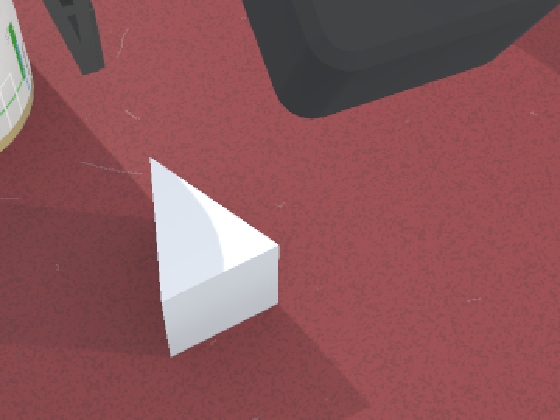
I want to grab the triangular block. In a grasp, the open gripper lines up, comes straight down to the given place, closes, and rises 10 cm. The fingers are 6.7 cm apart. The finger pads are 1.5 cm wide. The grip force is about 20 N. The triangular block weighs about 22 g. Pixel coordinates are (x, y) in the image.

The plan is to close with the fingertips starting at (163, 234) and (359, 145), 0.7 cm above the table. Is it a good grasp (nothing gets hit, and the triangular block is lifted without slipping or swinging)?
No.
